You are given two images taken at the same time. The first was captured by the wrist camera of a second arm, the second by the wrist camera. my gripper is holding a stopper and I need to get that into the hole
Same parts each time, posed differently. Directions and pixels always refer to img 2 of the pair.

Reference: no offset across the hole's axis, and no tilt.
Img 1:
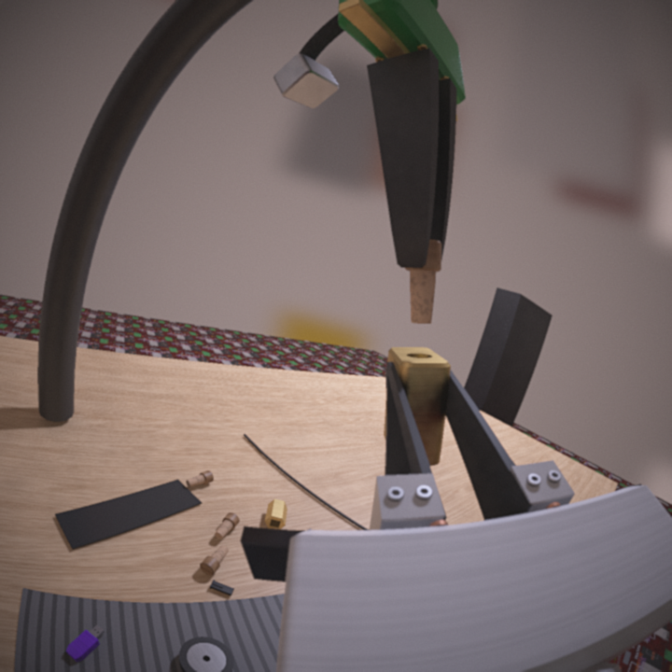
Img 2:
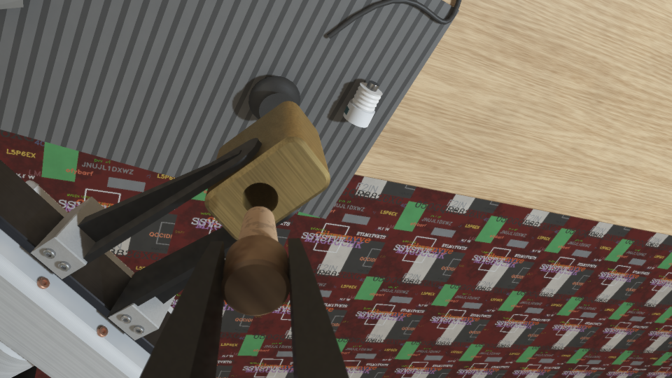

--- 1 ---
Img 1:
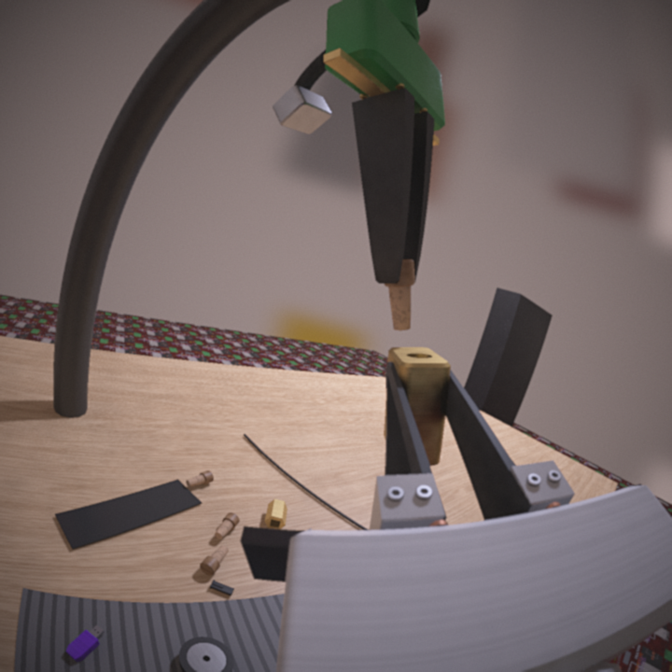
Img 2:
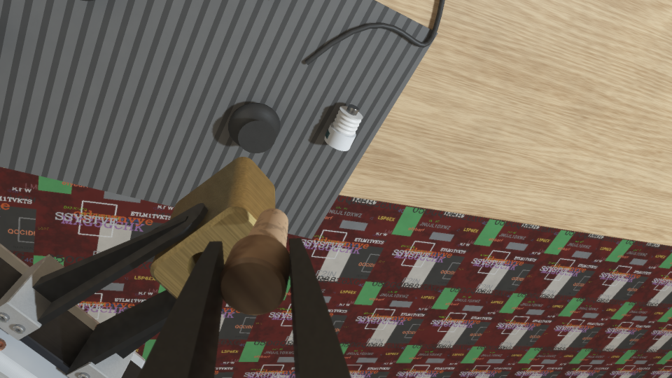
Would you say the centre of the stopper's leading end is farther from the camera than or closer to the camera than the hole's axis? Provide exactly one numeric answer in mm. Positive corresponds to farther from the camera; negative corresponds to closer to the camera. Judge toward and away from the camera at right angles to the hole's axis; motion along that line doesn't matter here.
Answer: -26.9
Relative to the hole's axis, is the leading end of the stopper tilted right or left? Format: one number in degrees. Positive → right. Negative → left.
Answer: +8.4
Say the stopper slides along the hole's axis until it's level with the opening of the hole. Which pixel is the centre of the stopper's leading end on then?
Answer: (273, 209)
